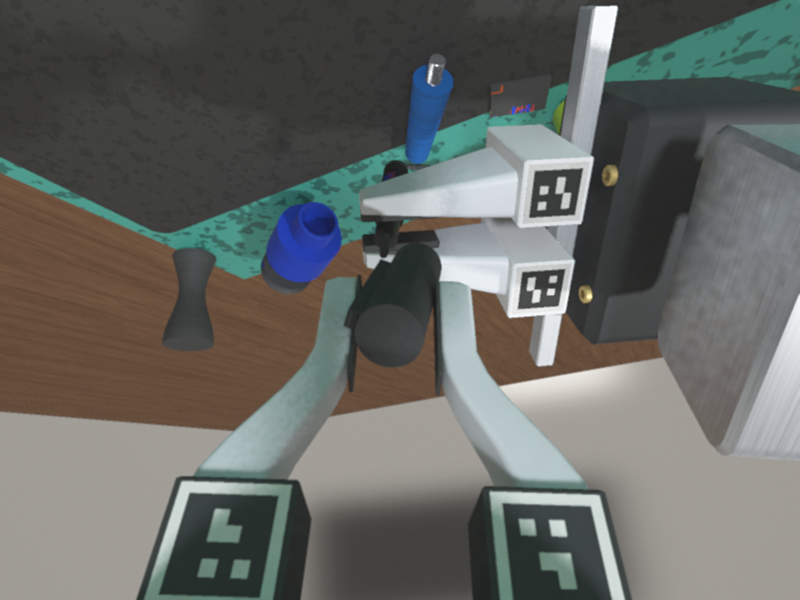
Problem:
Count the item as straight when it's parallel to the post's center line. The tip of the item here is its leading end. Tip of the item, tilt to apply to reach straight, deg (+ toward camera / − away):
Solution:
9°
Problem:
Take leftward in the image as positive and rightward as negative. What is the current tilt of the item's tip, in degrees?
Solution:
-8°
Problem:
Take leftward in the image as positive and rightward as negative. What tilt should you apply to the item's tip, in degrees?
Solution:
8°
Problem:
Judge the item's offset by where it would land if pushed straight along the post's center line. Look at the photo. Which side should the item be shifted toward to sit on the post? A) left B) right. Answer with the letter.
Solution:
A
